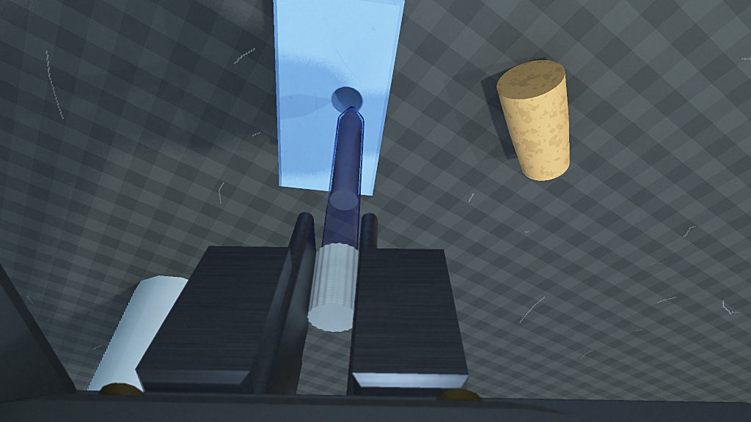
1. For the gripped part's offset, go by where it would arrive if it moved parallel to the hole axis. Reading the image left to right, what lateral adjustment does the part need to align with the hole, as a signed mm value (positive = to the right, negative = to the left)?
-1.9 mm
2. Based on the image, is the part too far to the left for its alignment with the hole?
No
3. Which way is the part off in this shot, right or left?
It's off to the right.
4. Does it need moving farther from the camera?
Yes.
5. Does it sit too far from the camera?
No.
